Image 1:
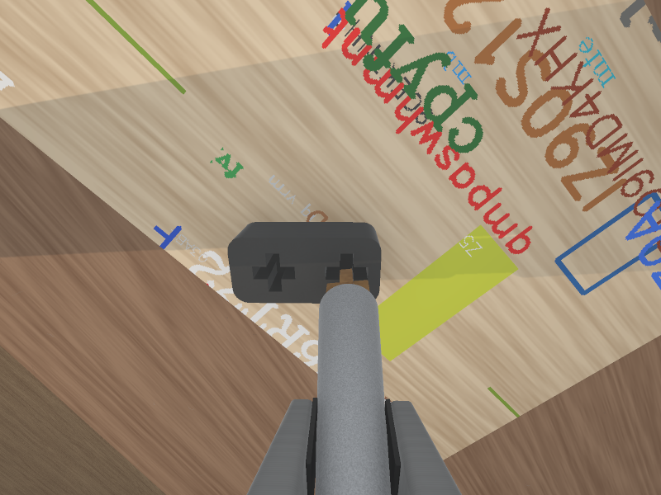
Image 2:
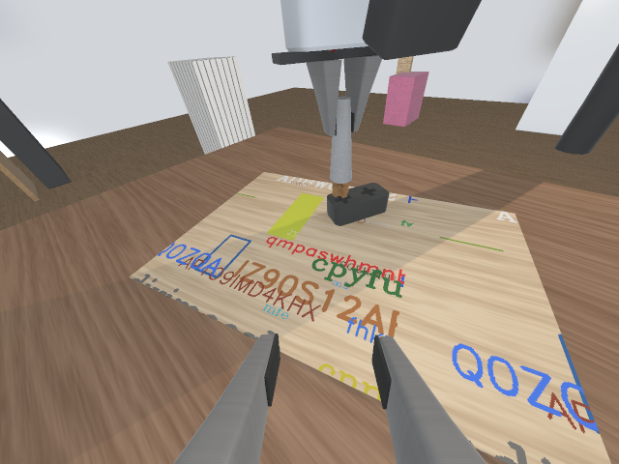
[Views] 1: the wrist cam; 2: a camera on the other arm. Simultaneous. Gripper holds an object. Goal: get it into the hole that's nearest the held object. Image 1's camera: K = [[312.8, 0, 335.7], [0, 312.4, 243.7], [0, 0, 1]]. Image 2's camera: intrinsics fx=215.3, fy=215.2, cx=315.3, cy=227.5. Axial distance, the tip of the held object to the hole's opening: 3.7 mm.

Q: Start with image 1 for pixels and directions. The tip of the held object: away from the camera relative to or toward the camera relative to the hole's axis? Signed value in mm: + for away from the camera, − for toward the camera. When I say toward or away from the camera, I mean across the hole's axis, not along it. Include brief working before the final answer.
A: Image 1: leading end at [347, 286], hole at [346, 273]
Image 2: leading end at [340, 194], hole at [342, 198]
Let g be the gap along the axis, d the offset away from image 1's camera, and s the offset to the right in image 1
s ≈ 0.5 mm
In image 1 it looks 5.9 mm out along the axis: 0.44 g + 0.9 d = 5.9
In image 2 it looks 5.2 mm out along the axis: 0.84 g + 0.48 d - 0.27 s = 5.2
Solving: g = 3.6 mm, d = 4.8 mm
Answer: 4.8
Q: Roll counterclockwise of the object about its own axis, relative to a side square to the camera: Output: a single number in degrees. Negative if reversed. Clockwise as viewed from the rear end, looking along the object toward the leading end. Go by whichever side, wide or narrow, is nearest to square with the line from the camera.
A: 4
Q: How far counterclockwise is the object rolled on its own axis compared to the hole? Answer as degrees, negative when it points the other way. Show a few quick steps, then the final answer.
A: Across its leading end, its midline runs from [328, 288] to [367, 285]
Matched to the hole, that would run from [328, 286] to [367, 286]
So it's rolled about 6° counterclockwise
Answer: 6
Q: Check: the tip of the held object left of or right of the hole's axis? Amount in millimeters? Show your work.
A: Leading end at [347, 286], hole at [346, 273]
Gap along the axis ≈ 3.7 mm
Pushed straight in, it lands at [347, 282]
Its miss has a component of 1.1 px right
Scale that way ≈ 2.19 px/mm
Offset = 1.1 / 2.19 = 0.5 mm
Answer: 0.5 mm right
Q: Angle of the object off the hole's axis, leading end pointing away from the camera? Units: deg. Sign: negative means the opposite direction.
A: 0
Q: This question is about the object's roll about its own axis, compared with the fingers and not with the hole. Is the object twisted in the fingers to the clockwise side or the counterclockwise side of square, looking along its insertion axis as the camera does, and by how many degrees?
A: the counterclockwise side, 6 degrees
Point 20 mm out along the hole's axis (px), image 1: [346, 295]
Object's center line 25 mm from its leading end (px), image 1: [348, 318]
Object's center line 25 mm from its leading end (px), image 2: [340, 173]
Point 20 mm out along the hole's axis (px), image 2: [343, 182]
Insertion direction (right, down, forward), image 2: [0.06, 0.75, 0.65]
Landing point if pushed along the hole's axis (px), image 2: [340, 196]
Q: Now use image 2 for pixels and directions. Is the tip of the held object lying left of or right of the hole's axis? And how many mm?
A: 2.8 mm left
